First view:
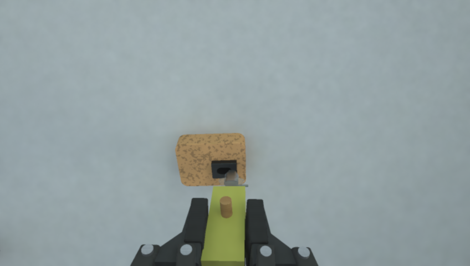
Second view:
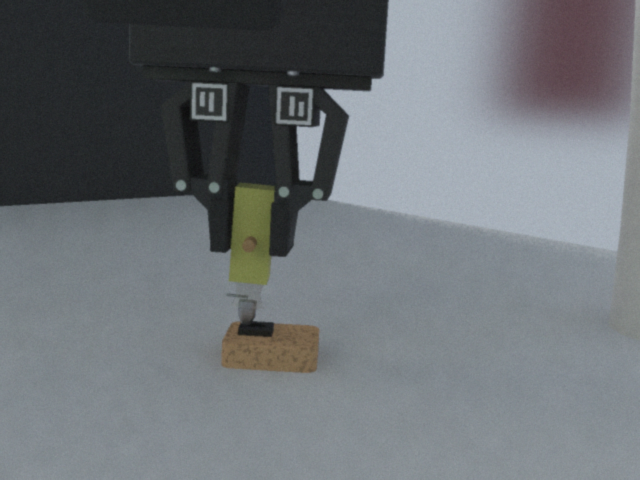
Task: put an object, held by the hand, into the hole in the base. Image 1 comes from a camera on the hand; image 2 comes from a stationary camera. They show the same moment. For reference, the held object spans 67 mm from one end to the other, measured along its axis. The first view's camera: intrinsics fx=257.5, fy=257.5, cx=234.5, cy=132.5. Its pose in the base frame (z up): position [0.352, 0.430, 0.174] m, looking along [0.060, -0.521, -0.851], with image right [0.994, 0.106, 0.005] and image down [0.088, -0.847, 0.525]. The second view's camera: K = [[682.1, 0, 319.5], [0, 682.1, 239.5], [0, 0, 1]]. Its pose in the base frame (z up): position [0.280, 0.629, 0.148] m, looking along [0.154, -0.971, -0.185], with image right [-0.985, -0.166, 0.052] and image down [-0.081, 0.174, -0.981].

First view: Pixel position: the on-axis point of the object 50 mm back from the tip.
(226, 237)

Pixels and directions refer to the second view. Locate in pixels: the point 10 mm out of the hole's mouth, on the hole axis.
(257, 305)

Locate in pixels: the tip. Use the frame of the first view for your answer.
(232, 171)

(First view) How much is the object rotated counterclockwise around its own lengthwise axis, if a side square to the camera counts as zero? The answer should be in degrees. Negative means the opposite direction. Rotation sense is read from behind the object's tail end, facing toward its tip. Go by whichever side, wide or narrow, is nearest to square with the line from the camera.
6

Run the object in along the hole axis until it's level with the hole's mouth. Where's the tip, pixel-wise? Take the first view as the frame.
(232, 171)

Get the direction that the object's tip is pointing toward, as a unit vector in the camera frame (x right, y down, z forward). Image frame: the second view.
[-0.10, 0.97, 0.21]

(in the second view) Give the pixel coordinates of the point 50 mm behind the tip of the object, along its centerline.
(254, 222)

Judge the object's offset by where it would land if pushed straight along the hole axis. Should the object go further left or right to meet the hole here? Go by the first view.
left

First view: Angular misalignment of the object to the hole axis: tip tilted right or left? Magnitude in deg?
right, 3°

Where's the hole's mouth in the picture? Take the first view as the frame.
(224, 171)

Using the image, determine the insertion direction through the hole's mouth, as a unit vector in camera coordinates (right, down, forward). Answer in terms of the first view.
[0.00, -0.52, 0.85]

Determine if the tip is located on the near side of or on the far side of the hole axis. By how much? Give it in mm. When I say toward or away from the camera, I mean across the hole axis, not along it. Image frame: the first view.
near side, 0.3 mm

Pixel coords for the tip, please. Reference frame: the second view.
(246, 323)

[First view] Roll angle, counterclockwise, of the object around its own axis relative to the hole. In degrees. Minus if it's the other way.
1

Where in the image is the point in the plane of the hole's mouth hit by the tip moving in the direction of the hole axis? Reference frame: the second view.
(246, 324)

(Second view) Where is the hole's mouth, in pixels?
(256, 325)

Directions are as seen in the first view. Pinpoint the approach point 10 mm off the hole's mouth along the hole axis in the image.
(223, 181)
